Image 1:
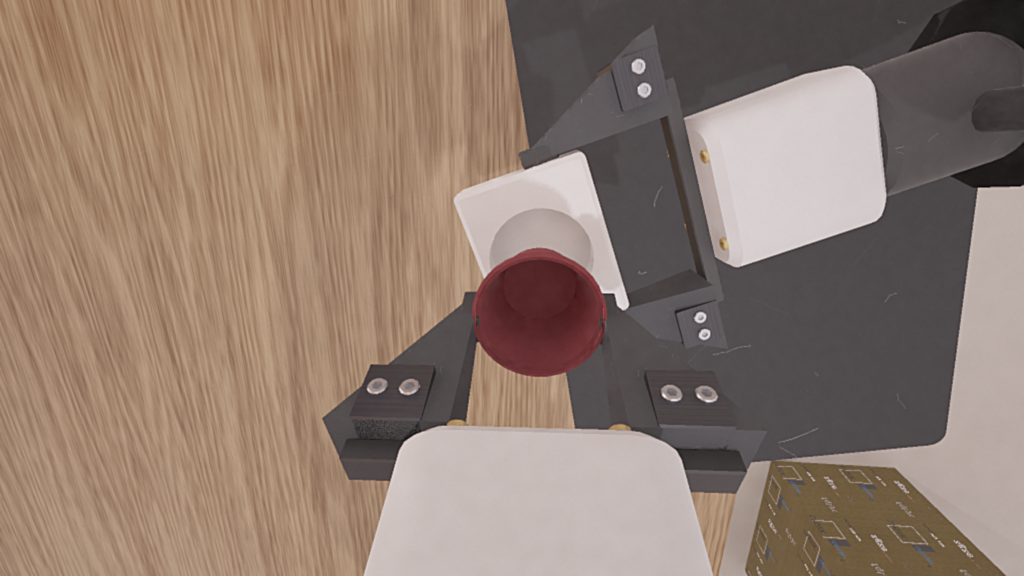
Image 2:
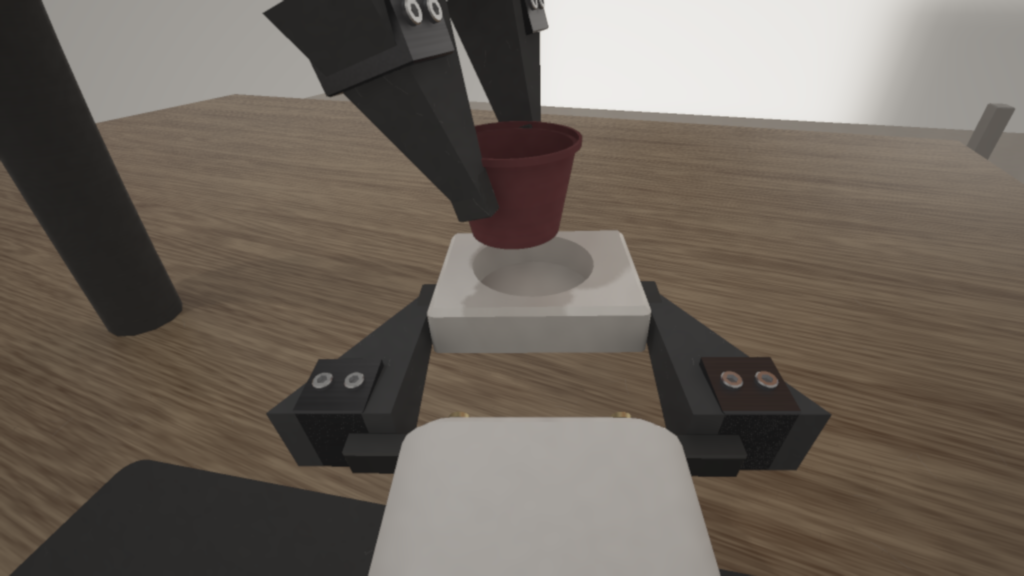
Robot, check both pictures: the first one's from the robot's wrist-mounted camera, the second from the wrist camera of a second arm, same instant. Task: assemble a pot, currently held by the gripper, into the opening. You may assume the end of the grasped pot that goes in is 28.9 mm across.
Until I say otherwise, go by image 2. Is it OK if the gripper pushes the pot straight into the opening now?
Not yet. Shift the pot 5.5 mm right. Then push it straight in.
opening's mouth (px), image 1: (541, 260)
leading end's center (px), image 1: (539, 284)
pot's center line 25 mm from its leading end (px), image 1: (538, 311)
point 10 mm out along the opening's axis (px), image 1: (541, 267)
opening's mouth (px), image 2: (532, 262)
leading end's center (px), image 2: (515, 228)
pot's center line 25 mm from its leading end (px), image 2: (512, 154)
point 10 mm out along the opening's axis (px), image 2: (532, 236)
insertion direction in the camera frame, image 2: [0.04, 0.85, 0.53]
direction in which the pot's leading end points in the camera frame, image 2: [0.04, 0.85, 0.53]
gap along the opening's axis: 11.6 mm
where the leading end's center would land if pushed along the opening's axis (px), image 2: (516, 258)
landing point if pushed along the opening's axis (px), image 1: (539, 274)
